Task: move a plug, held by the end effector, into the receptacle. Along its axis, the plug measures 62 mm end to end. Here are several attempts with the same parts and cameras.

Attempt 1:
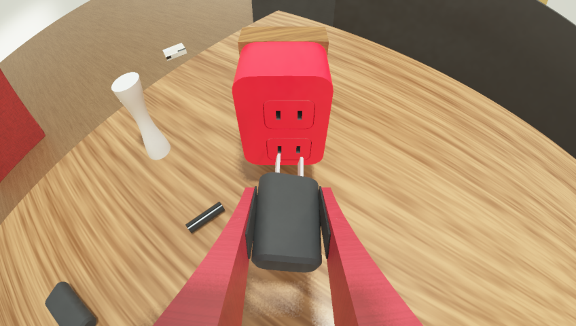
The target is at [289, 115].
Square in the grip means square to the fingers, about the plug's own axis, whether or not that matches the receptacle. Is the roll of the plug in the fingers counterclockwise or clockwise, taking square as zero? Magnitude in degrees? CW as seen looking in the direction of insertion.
clockwise, 12°

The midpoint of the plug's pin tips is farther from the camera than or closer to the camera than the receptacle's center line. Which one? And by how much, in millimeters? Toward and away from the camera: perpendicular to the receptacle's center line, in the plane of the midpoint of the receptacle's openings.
farther, 9.0 mm

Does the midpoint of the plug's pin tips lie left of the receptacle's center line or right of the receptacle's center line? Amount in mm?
right, 0.1 mm
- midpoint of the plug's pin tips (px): [289, 158]

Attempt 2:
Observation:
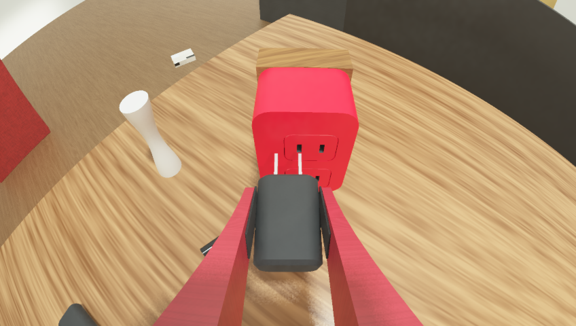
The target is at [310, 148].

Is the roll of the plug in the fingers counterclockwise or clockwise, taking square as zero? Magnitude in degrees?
0°

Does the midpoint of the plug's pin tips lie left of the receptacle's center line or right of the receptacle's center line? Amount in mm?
left, 12.6 mm
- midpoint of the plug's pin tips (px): [288, 156]

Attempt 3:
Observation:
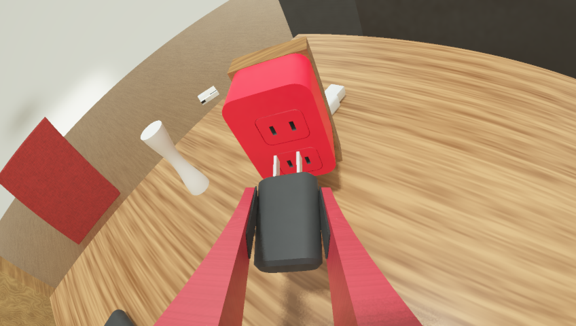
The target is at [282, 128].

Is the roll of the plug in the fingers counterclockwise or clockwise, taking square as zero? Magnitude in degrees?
counterclockwise, 16°

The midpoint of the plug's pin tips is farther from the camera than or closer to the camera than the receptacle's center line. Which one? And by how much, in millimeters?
farther, 0.2 mm

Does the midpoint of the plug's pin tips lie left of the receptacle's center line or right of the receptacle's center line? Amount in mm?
right, 4.0 mm
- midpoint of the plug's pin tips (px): [287, 156]

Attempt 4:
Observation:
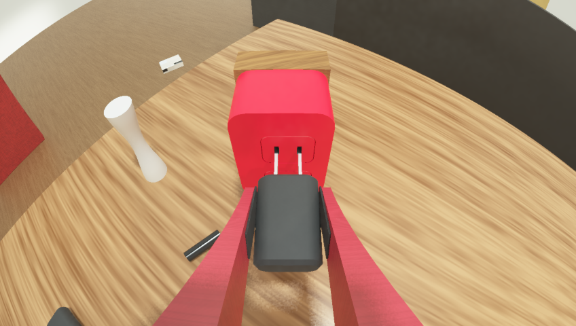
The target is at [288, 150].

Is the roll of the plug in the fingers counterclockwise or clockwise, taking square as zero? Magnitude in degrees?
0°

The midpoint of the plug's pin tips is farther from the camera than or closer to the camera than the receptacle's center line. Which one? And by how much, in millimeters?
0.0 mm

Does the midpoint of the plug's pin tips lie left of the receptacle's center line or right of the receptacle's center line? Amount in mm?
0.0 mm
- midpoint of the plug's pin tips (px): [288, 156]

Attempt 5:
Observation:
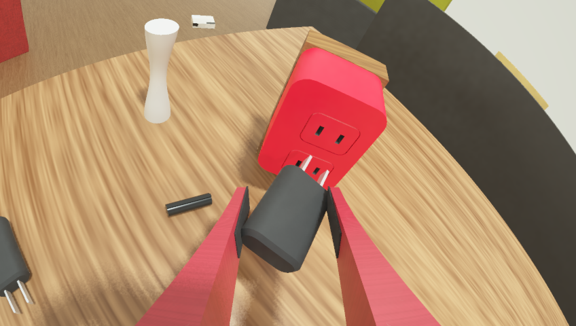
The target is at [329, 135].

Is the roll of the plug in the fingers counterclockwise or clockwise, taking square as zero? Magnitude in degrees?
clockwise, 35°

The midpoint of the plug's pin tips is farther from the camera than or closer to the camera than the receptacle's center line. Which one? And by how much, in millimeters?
farther, 12.6 mm

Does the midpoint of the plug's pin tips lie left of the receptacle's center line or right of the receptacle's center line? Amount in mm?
left, 5.0 mm
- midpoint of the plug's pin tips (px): [316, 165]

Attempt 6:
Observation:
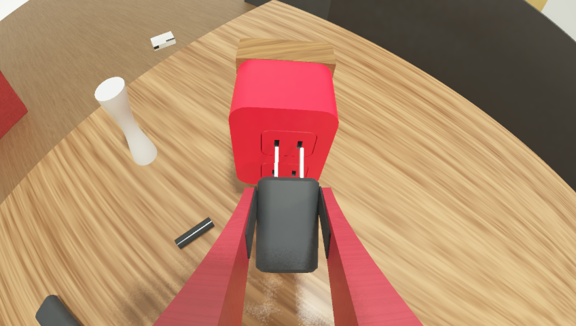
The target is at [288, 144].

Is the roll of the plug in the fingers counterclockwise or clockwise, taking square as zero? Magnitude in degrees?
clockwise, 4°

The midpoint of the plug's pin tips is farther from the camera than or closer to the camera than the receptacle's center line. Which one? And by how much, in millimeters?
closer, 7.3 mm

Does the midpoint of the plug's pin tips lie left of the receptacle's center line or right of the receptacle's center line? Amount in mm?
right, 0.5 mm
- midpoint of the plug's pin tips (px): [289, 148]

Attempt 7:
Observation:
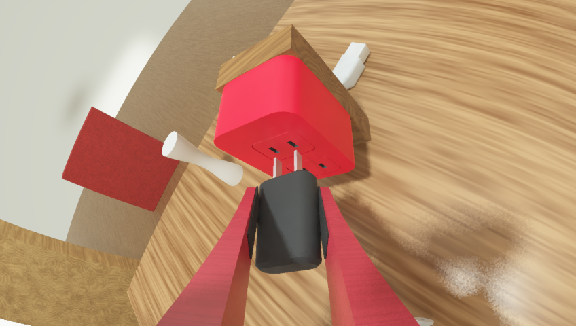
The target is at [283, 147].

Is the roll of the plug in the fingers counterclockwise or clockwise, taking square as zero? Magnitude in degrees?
counterclockwise, 30°

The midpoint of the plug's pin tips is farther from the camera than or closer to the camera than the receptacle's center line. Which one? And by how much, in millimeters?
farther, 3.9 mm

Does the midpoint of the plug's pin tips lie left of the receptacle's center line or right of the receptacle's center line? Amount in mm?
right, 2.7 mm
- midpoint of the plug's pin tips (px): [287, 156]

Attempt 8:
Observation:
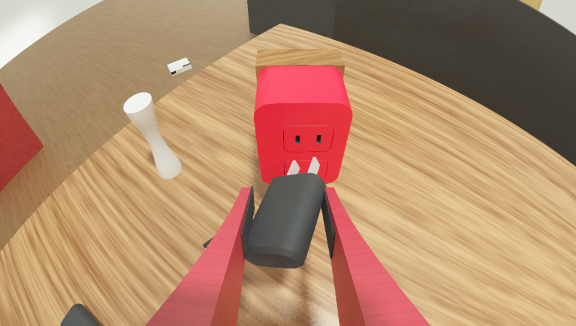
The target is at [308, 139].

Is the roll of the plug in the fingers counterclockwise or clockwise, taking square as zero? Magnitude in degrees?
counterclockwise, 27°

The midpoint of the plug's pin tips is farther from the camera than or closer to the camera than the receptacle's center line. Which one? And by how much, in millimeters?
closer, 1.2 mm

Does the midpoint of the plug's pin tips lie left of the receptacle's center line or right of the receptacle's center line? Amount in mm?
left, 2.2 mm
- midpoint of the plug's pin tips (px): [306, 162]
